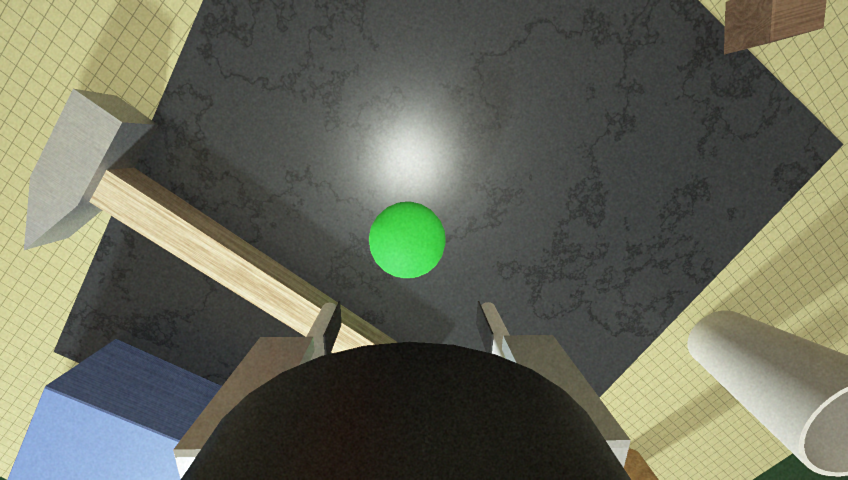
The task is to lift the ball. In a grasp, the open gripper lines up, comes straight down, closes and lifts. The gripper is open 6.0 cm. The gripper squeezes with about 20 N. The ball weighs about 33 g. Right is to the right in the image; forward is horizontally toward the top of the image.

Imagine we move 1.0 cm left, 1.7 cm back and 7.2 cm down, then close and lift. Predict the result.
The fingers miss it, and close on air.
